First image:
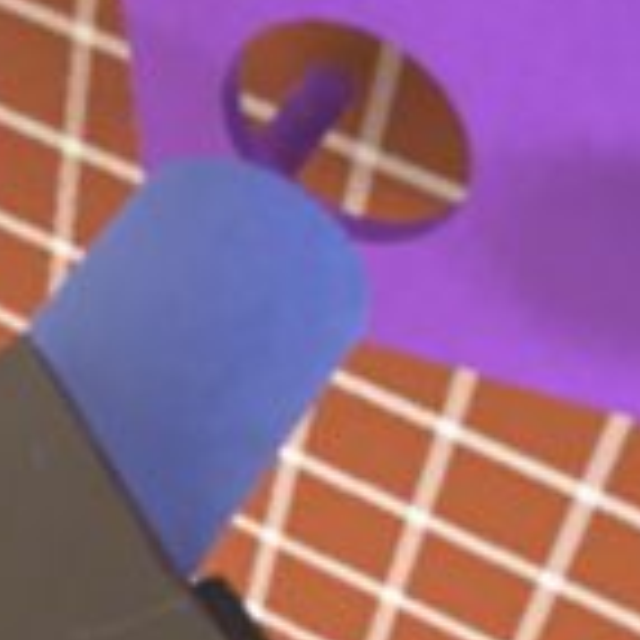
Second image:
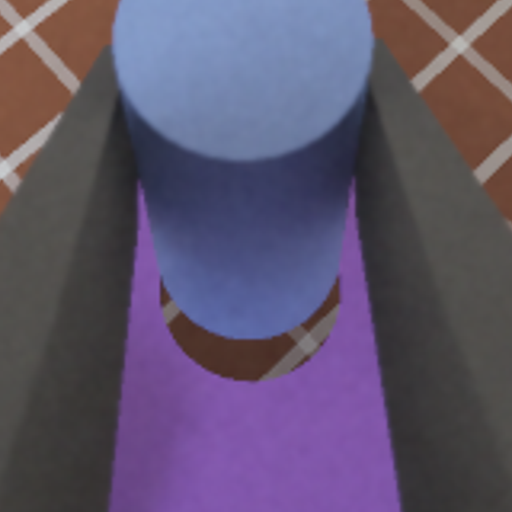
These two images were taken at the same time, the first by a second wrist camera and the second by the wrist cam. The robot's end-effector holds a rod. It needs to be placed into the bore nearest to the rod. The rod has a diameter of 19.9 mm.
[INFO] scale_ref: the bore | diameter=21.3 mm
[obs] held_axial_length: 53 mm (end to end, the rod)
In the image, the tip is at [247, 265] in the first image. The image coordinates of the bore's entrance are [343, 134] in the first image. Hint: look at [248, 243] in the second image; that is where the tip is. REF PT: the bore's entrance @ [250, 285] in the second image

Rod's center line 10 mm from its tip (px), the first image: [182, 350]
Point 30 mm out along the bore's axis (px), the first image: [157, 382]
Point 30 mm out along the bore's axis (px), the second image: [248, 200]
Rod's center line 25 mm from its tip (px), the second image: [246, 161]
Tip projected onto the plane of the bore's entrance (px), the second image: [249, 286]
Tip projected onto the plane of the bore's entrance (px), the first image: [344, 135]
